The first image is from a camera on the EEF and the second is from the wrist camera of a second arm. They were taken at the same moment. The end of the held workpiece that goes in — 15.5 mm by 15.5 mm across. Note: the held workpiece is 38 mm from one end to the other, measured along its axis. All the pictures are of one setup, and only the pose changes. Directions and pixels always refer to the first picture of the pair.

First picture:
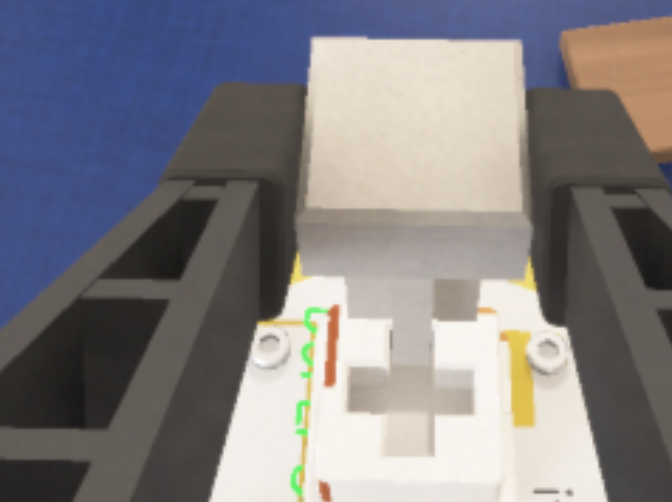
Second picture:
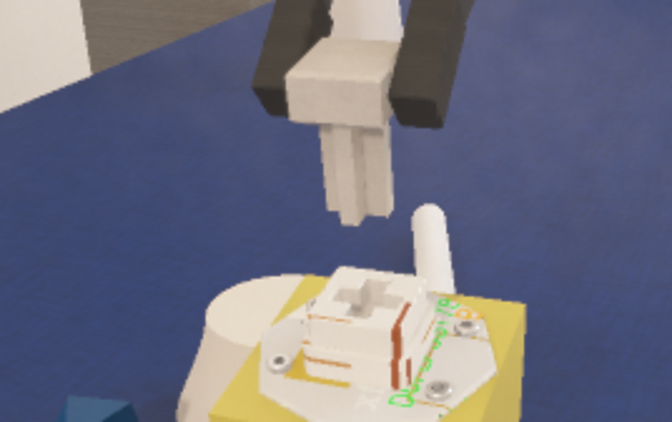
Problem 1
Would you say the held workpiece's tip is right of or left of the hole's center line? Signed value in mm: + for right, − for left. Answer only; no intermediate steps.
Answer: 0.0

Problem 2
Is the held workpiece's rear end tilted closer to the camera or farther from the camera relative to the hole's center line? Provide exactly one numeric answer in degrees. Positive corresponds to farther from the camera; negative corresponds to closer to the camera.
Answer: 0

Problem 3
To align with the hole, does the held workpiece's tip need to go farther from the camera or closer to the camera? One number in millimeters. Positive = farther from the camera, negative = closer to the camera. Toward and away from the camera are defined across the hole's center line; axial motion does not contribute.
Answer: 0.0

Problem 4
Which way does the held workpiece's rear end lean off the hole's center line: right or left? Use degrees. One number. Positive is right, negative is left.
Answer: 0

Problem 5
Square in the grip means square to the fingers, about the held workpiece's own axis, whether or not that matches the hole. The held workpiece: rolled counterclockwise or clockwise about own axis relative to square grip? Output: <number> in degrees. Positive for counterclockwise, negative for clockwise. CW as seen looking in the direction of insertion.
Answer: 0
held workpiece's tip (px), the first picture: (412, 303)
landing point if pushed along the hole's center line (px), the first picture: (411, 388)

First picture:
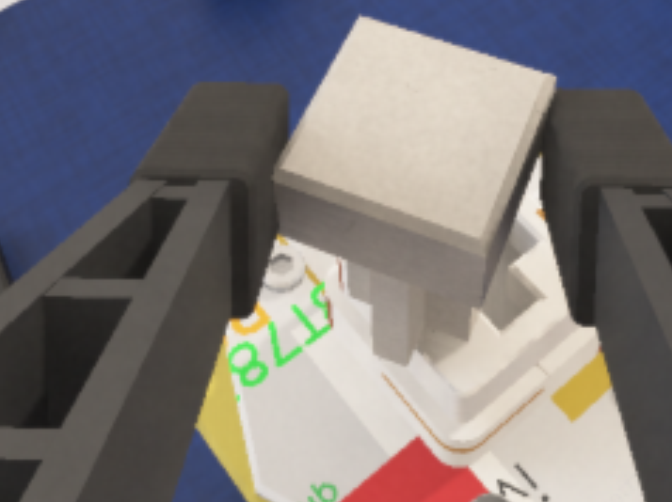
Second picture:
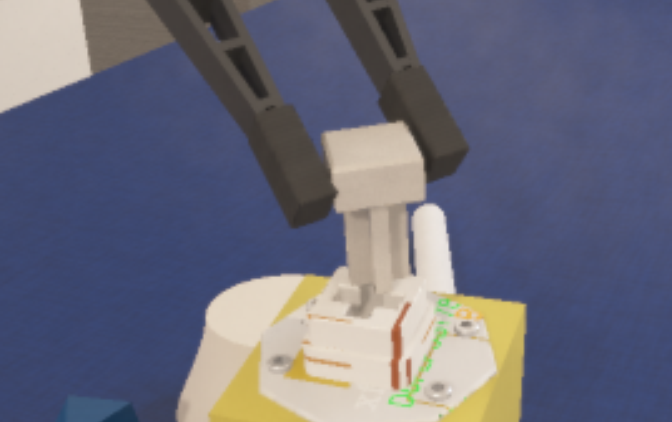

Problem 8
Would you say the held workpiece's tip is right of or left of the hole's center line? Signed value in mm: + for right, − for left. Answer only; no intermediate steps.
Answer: -6.7

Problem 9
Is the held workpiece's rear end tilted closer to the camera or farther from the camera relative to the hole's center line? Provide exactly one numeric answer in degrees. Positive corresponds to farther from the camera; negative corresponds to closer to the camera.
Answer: 0

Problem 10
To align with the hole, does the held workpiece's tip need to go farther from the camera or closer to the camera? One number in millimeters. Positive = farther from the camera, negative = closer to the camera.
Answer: +6.1

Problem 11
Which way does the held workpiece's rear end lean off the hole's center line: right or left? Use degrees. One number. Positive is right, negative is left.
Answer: 0

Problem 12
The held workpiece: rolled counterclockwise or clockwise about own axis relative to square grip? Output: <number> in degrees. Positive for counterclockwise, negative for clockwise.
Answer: -21
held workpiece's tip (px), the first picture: (414, 303)
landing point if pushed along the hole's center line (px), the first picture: (414, 303)

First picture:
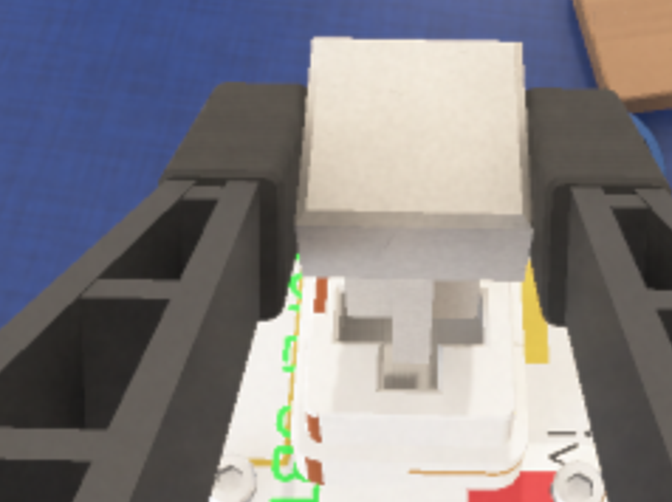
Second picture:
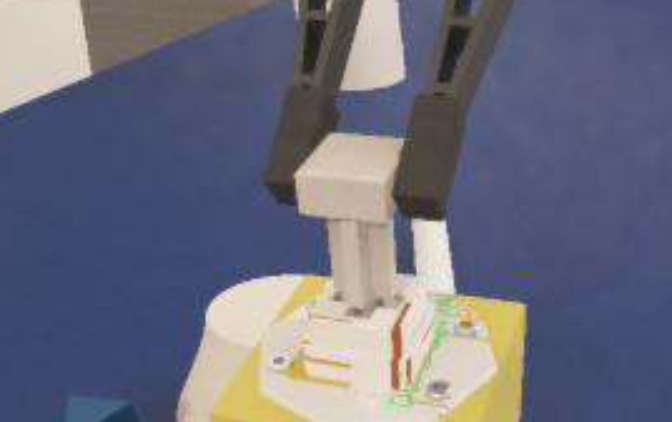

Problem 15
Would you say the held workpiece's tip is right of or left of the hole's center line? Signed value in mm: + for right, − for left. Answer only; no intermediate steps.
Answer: 0.0

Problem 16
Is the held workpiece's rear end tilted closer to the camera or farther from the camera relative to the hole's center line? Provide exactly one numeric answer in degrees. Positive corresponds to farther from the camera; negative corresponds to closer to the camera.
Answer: 0

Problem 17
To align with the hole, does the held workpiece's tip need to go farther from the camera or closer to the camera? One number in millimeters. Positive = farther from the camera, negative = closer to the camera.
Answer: -0.9

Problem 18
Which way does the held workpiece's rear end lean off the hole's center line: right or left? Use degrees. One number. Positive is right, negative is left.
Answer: 0

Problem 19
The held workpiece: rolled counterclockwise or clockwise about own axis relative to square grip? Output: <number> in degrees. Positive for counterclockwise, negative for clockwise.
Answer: 0
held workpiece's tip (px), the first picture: (411, 300)
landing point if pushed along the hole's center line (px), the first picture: (411, 308)

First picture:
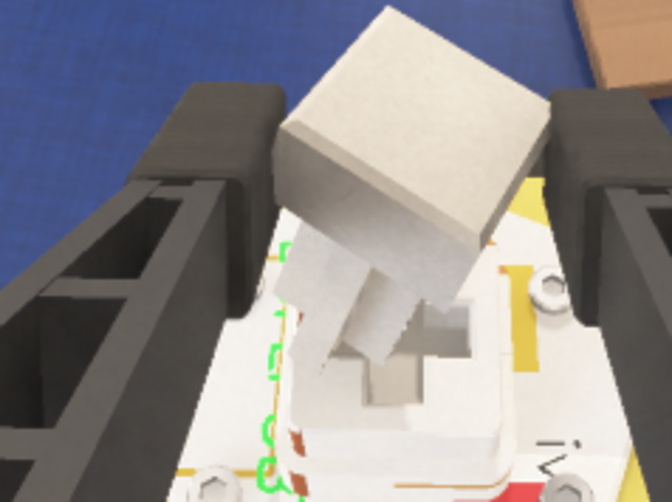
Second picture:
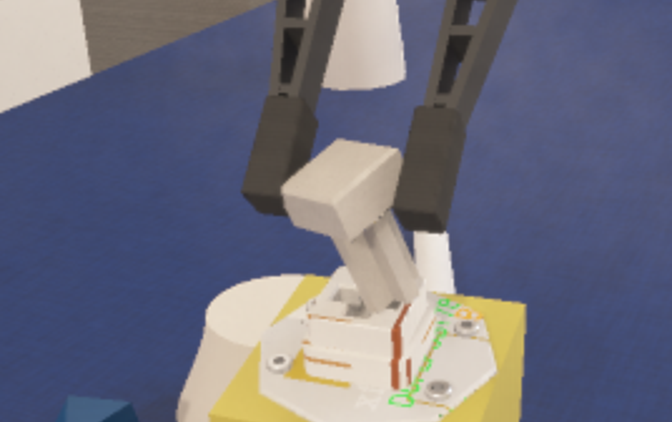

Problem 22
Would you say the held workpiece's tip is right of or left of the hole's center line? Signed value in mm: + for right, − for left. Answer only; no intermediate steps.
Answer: -7.3

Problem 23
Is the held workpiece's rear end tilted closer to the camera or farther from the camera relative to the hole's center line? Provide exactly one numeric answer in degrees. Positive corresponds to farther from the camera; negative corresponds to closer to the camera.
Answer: +6

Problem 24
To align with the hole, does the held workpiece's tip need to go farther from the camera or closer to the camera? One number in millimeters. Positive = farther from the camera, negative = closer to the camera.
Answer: -0.9

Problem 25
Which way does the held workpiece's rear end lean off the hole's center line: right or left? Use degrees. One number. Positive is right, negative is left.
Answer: +17

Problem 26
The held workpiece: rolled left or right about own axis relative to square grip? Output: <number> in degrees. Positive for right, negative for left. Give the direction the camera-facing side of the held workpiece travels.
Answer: -27
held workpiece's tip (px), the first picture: (335, 316)
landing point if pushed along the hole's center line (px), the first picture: (336, 324)

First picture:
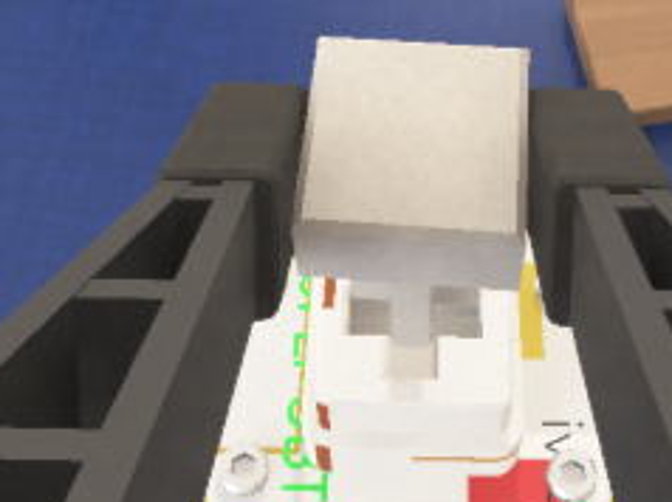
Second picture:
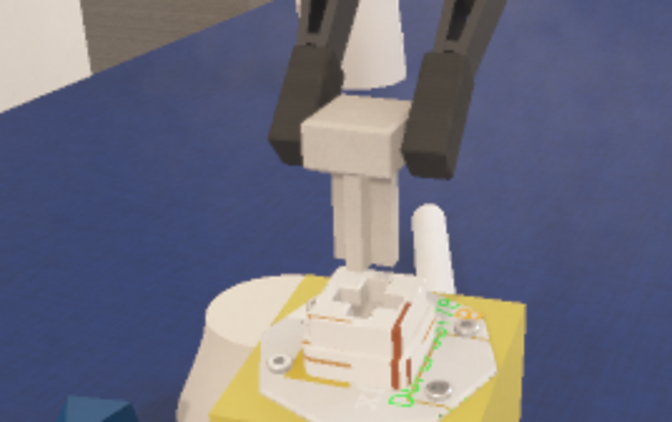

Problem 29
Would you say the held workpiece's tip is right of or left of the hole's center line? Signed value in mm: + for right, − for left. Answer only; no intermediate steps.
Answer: +0.1

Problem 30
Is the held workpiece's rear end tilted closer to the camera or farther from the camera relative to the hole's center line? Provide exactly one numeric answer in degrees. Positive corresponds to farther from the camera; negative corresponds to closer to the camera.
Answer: -6

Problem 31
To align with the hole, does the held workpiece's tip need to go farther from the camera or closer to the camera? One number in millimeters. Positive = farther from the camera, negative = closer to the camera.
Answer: +1.8

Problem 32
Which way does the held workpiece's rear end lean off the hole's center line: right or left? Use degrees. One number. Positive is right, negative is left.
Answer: 0

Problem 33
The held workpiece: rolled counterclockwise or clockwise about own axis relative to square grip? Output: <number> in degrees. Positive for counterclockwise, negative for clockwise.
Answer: -3
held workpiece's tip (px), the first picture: (415, 285)
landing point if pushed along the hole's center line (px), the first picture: (415, 323)
